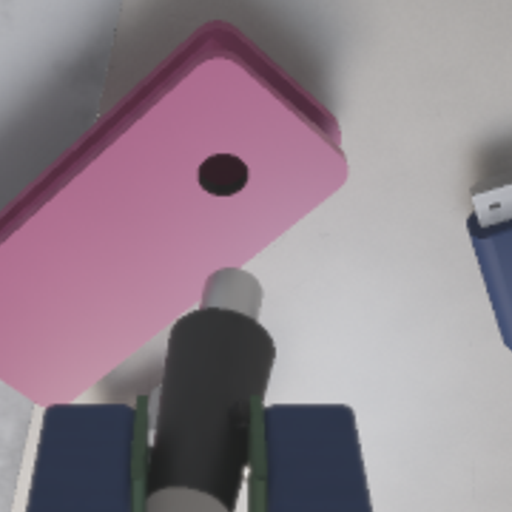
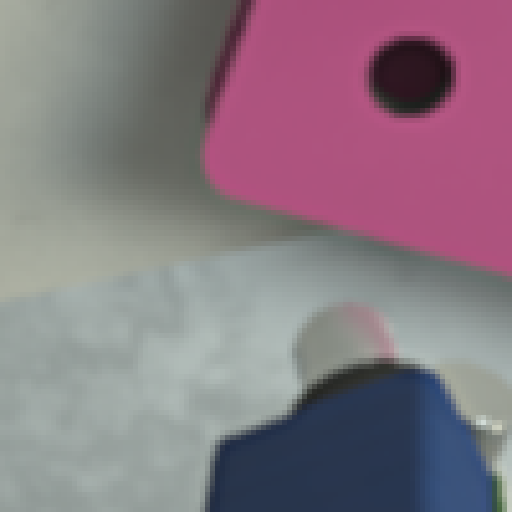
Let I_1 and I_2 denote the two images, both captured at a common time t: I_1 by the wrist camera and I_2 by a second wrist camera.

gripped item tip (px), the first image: (233, 288)
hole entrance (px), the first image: (223, 175)
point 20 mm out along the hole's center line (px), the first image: (225, 236)
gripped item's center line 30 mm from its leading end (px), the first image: (202, 444)
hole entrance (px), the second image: (411, 77)
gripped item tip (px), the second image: (342, 342)
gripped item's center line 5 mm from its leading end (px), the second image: (353, 378)
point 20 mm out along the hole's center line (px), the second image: (427, 157)
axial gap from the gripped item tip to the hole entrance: 48.3 mm
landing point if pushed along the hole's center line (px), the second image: (320, 111)
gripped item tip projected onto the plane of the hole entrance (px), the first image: (227, 127)
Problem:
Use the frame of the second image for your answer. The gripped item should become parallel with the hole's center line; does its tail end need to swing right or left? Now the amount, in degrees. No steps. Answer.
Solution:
left, 7 deg
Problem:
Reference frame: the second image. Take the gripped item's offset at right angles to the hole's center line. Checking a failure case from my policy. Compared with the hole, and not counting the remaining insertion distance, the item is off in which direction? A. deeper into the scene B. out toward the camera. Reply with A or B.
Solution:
A
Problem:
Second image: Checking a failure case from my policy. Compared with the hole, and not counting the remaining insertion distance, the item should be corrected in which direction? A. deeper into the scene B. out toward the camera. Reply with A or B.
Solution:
B
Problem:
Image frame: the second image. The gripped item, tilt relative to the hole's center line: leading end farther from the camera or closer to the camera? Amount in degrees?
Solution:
closer, 8 deg
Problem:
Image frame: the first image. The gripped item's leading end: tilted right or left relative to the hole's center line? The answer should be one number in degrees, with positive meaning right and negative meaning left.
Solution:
10
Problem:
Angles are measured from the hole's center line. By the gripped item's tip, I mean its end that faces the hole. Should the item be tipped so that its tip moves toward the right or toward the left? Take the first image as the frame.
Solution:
Its tip should move toward the left.
